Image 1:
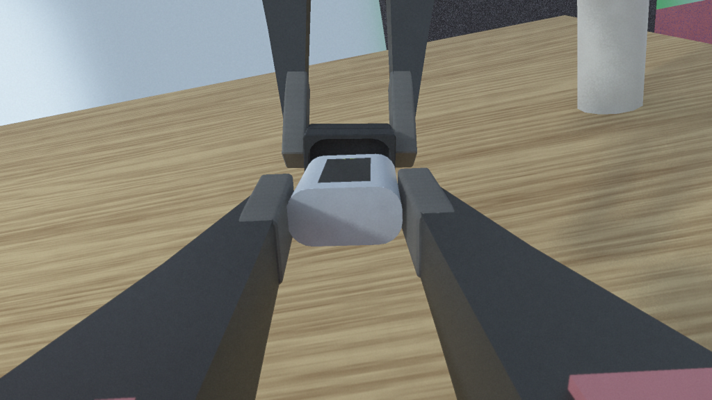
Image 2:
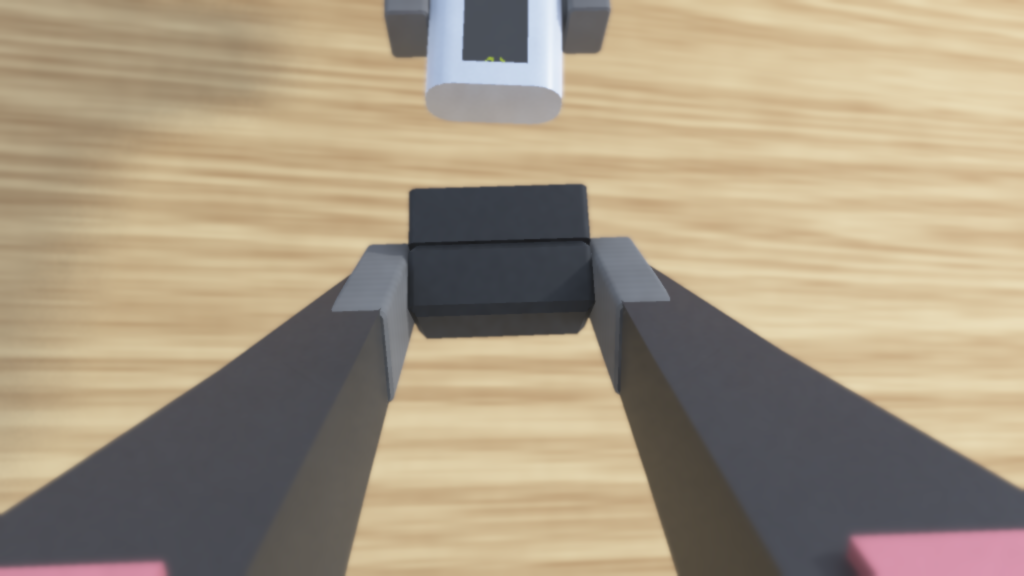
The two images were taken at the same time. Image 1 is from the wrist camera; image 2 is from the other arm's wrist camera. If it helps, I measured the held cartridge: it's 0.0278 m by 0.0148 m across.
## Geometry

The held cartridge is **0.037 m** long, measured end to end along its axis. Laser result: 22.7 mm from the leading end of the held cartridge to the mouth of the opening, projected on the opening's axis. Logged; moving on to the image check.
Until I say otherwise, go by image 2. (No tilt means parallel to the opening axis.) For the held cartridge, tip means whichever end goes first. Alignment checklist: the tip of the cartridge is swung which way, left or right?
left
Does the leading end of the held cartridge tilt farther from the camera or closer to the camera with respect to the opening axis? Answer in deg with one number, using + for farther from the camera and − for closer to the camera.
1
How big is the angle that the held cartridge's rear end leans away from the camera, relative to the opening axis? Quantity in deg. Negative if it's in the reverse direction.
-1
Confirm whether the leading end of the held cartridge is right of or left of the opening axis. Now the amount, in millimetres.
0 mm
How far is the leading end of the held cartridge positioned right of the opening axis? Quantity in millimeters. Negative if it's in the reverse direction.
0
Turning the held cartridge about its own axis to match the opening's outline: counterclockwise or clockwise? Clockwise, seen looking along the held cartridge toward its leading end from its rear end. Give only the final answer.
clockwise
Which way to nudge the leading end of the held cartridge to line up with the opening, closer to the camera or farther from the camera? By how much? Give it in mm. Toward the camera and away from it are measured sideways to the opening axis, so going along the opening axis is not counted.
0 mm
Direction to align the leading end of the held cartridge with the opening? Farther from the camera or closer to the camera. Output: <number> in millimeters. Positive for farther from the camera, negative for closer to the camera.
0
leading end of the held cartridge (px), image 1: (350, 178)
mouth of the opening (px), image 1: (349, 161)
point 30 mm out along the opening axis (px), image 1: (349, 186)
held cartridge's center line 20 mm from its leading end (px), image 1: (347, 197)
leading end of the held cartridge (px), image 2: (493, 104)
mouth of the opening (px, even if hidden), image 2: (498, 207)
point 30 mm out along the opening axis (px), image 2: (494, 75)
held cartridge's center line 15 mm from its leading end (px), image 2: (495, 41)
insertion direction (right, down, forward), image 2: [0.03, 0.95, -0.30]
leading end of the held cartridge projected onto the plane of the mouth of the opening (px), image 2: (496, 206)
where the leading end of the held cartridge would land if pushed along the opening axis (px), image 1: (350, 160)
